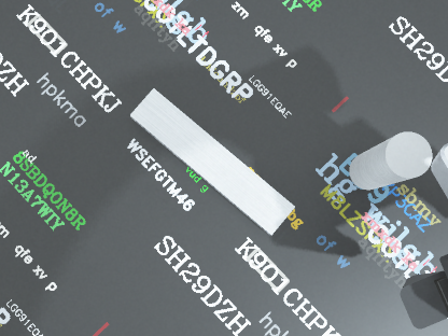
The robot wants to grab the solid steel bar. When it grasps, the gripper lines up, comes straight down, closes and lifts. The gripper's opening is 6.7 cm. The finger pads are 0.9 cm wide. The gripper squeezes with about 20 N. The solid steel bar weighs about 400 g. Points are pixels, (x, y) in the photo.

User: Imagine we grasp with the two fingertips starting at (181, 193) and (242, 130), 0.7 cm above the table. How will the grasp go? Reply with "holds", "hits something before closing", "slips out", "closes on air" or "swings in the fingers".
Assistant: holds
